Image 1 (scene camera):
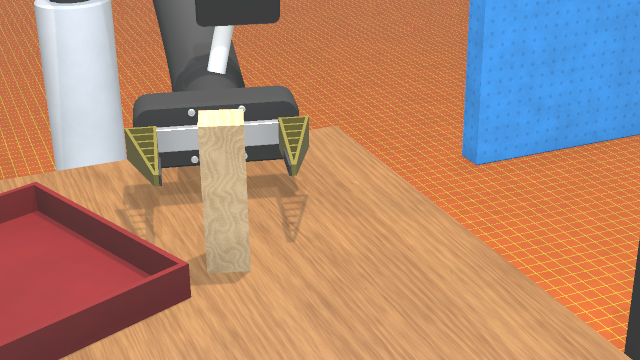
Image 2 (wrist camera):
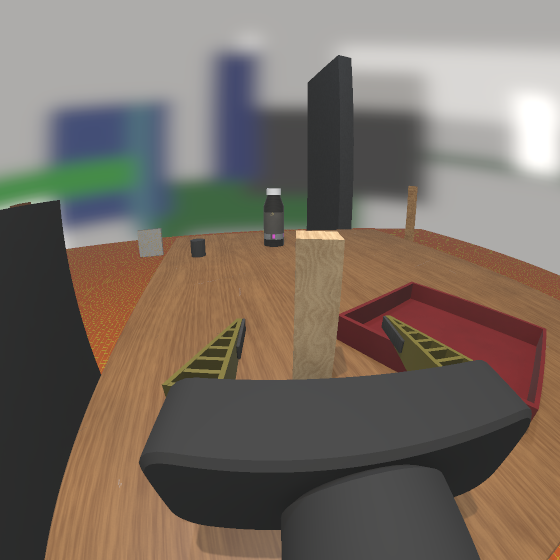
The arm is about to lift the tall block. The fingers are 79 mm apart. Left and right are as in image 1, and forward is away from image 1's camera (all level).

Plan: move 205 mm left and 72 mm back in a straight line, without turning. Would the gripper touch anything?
Yes
